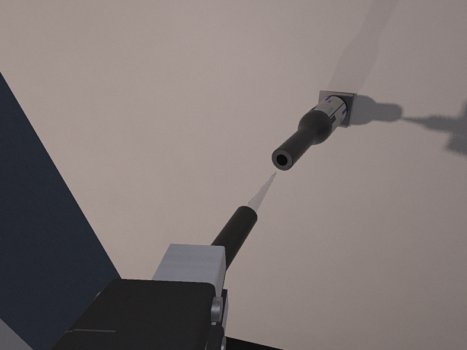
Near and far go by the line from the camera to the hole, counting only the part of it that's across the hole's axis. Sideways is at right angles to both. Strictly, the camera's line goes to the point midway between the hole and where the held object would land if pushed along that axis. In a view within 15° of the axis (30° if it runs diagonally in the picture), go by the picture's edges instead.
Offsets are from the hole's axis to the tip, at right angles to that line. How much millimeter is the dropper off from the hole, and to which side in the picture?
2 mm to the right

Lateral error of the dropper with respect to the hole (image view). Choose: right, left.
Right

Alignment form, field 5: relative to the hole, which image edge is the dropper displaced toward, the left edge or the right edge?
Right edge

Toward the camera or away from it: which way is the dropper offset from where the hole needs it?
Away

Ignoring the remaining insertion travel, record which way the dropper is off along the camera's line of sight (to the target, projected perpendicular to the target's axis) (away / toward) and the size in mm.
Away, 2 mm

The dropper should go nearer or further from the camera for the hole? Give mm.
Nearer, 2 mm.

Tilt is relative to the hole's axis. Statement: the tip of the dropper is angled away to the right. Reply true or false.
false
